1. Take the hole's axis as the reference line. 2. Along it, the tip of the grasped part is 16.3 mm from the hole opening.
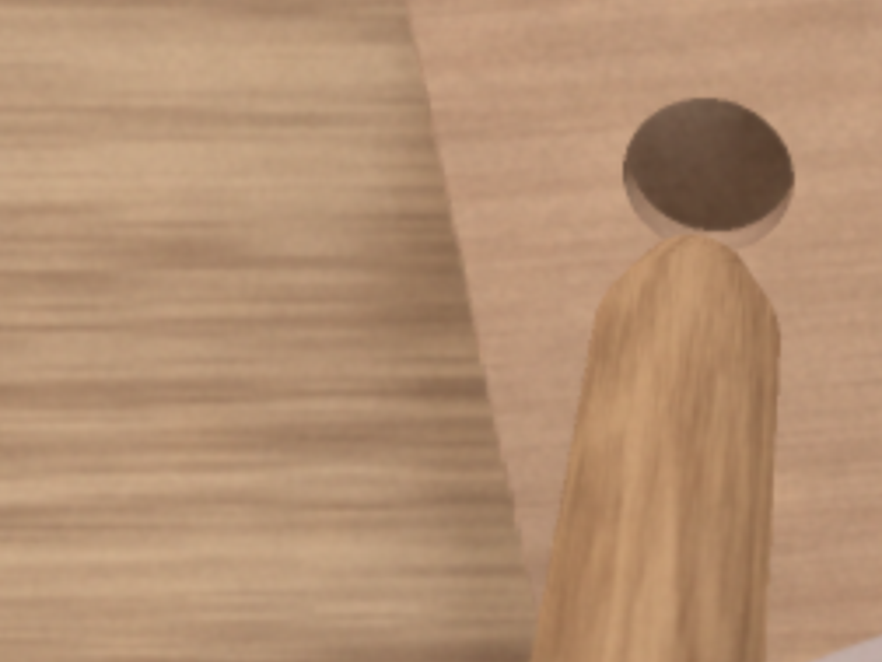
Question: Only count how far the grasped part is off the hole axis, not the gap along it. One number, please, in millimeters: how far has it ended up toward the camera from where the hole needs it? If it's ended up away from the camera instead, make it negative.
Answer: -0.7 mm
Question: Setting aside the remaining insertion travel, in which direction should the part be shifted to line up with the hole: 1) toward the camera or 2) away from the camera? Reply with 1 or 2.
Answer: 1
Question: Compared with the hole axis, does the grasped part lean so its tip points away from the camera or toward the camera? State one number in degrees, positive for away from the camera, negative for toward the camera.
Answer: 2
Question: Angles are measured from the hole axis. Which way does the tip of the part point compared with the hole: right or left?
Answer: Left
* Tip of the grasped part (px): (692, 289)
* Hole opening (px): (708, 177)
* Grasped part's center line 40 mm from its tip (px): (655, 607)
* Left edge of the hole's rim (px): (624, 160)
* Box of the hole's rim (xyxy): [623, 98, 793, 253]
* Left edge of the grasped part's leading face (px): (633, 278)
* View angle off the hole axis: 26°
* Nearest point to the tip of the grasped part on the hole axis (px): (688, 279)
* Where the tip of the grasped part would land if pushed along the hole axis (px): (711, 186)
